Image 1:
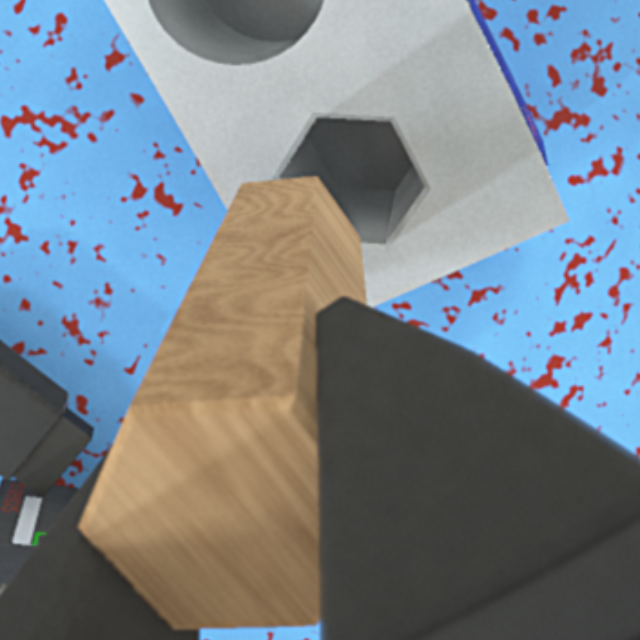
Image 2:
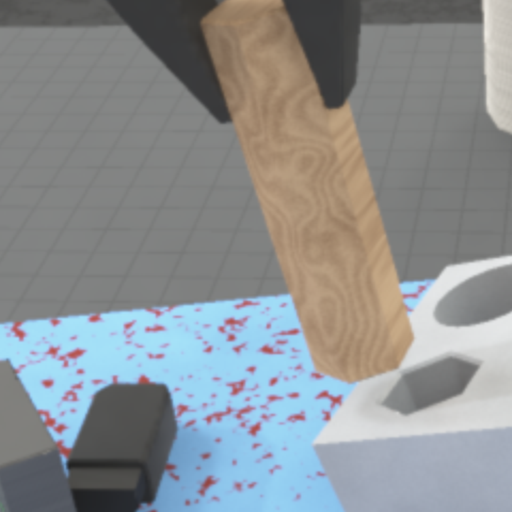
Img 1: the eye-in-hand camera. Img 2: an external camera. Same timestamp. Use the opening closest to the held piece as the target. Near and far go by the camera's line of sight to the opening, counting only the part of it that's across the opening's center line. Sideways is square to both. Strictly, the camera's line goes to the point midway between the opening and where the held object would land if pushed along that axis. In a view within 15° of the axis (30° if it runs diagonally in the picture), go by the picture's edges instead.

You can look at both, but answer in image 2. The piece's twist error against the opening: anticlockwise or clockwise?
The twist error is anticlockwise.

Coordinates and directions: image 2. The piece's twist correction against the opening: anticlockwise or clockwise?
The twist correction is clockwise.

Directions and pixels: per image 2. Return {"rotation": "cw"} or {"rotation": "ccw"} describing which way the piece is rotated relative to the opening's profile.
{"rotation": "ccw"}

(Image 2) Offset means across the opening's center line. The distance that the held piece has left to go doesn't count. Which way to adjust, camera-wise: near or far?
Near.

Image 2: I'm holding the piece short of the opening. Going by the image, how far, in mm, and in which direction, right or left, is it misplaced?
12.4 mm, left

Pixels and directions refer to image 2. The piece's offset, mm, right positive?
-12.4 mm

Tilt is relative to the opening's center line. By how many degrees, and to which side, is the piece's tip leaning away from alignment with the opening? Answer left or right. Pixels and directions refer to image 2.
7 degrees, left

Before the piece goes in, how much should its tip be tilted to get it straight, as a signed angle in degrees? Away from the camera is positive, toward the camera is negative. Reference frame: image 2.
-4°

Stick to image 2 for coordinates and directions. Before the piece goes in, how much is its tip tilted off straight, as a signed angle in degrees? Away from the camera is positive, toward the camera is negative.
+4°

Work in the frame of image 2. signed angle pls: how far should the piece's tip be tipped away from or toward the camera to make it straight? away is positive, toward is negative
-4°
